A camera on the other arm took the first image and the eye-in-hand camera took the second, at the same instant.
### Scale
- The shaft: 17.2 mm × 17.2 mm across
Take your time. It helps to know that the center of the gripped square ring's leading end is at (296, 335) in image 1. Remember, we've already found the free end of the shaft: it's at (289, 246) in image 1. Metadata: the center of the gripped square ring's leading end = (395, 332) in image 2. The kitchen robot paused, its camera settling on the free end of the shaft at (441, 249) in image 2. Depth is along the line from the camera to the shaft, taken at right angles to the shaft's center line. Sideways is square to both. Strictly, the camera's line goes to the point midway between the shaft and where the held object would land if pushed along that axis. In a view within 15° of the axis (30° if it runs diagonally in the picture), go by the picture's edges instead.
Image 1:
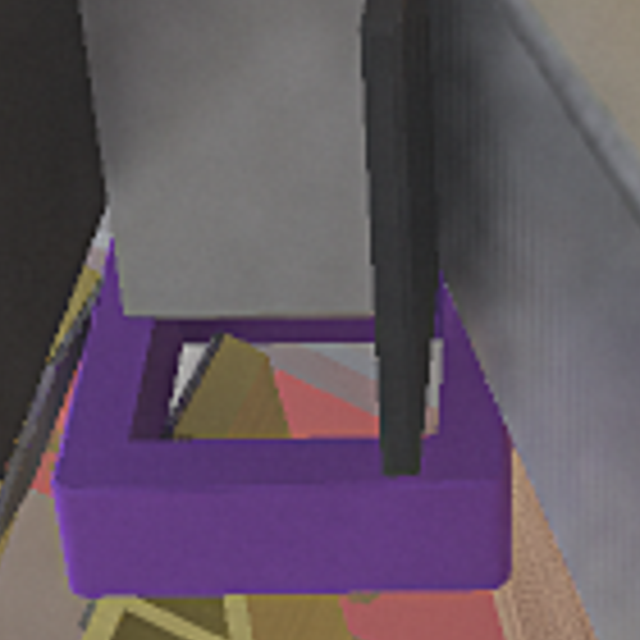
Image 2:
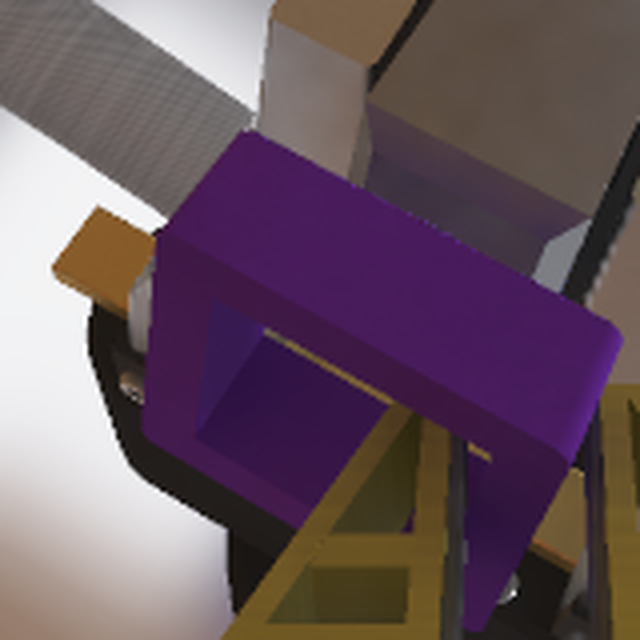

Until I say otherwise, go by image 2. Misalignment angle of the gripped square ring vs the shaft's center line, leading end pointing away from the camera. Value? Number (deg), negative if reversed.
0
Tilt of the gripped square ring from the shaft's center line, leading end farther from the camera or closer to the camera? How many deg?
0 degrees
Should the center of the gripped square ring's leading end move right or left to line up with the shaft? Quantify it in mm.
0 mm
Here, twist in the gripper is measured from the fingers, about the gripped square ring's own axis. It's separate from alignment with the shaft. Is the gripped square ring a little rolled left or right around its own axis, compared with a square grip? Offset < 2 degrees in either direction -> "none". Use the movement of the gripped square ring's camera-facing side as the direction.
Right
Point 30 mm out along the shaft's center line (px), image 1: (322, 596)
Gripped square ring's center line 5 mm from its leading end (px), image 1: (302, 395)
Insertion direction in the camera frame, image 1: [-0.02, -0.86, -0.51]
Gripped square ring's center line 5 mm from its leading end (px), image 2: (358, 396)
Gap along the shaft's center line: 7 mm
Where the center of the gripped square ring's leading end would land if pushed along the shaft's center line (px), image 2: (441, 251)
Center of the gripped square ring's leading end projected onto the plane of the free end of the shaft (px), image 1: (288, 248)
